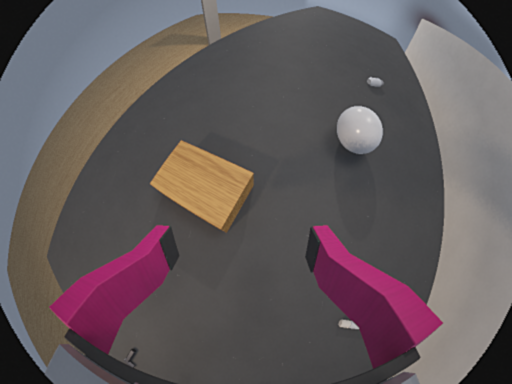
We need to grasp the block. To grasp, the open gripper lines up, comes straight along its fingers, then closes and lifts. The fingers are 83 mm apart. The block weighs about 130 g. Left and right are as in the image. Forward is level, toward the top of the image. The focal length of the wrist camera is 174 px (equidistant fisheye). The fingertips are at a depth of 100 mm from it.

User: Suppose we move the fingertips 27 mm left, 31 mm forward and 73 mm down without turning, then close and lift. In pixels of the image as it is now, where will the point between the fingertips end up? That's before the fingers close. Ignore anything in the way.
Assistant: (221, 217)

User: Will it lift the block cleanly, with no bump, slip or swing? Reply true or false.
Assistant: false

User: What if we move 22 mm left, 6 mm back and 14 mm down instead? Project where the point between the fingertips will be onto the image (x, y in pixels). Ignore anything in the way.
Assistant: (209, 253)

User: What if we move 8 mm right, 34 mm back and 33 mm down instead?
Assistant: (253, 289)

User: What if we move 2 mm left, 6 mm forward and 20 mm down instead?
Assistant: (239, 237)

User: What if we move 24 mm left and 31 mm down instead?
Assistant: (212, 245)

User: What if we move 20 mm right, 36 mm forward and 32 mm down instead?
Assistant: (267, 202)

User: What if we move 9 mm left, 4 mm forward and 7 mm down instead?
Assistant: (226, 239)

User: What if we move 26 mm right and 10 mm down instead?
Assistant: (280, 245)

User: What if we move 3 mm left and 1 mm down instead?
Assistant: (234, 244)
